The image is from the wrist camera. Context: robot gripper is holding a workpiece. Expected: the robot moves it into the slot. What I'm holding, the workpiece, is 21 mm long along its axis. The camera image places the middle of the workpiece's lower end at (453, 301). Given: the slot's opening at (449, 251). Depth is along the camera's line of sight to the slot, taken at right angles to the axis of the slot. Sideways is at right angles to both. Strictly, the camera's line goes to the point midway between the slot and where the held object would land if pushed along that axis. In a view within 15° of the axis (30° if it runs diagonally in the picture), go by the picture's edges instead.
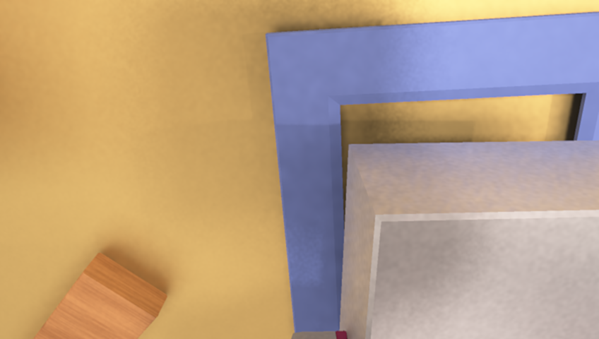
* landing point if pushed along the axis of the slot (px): (438, 260)
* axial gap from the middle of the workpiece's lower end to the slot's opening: 11.7 mm
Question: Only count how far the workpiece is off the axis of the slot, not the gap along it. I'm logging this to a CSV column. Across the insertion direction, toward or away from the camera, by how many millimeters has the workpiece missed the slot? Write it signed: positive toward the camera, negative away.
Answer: -1.3
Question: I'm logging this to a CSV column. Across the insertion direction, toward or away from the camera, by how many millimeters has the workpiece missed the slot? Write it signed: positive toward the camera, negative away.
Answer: -1.3
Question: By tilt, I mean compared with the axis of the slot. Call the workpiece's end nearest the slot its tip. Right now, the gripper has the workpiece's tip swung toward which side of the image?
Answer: Left
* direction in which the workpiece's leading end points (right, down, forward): [-0.04, -0.42, 0.91]
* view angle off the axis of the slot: 37.3°
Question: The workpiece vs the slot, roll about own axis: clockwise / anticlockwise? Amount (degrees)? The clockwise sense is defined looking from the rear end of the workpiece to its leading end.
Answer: 4.0° clockwise
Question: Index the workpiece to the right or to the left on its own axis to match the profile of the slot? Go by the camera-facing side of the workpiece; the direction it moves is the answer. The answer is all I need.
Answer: left
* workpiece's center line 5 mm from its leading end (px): (464, 322)
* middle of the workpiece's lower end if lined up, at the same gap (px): (465, 291)
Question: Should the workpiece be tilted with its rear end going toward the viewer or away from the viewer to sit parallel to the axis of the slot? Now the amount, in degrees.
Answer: 2.9° toward
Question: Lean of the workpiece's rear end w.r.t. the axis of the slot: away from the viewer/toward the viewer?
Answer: away
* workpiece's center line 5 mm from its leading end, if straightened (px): (461, 322)
